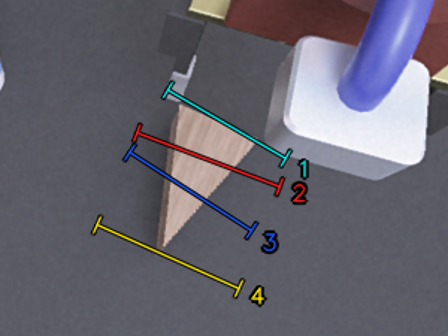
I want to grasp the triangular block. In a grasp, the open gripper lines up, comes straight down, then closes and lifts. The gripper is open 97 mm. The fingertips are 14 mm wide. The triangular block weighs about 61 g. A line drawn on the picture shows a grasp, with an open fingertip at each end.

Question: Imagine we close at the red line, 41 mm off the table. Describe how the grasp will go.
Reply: The fingers miss it, and close on air.
